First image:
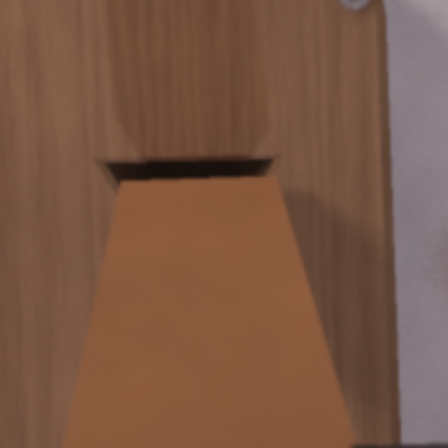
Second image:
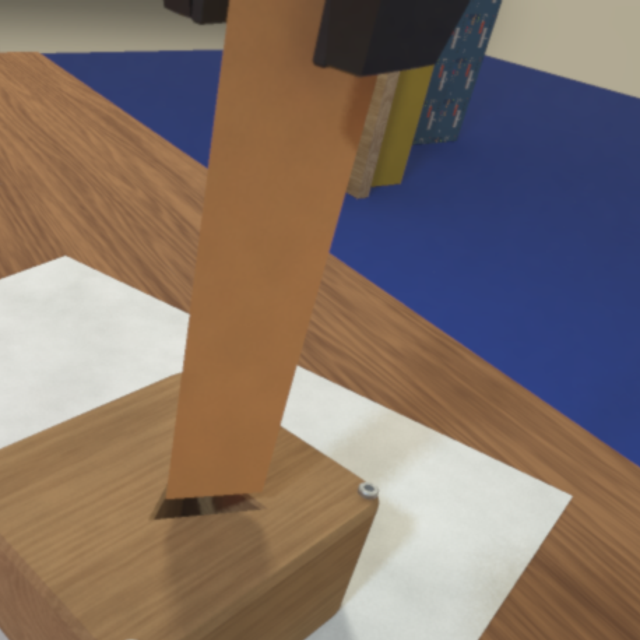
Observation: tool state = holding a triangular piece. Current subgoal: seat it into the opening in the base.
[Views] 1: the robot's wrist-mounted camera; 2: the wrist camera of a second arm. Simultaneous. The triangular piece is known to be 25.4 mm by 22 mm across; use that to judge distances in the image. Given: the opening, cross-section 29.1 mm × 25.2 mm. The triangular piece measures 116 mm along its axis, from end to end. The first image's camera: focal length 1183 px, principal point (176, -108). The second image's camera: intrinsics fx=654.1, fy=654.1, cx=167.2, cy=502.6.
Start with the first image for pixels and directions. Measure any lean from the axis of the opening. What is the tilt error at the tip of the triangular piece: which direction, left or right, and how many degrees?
Left, 3°
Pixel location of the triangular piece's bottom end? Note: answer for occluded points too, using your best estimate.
(200, 221)
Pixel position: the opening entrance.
(190, 211)
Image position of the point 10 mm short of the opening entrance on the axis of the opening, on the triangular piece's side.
(187, 228)
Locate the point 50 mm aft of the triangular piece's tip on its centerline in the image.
(204, 339)
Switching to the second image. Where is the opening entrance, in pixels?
(200, 490)
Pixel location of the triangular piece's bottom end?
(207, 478)
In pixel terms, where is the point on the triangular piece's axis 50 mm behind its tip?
(239, 307)
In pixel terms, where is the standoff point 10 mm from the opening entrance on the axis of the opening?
(204, 462)
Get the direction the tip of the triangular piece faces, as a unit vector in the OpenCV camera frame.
[-0.09, 0.69, 0.72]
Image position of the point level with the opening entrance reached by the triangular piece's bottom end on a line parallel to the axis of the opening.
(205, 494)
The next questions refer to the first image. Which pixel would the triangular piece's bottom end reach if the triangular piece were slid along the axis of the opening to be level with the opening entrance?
(201, 212)
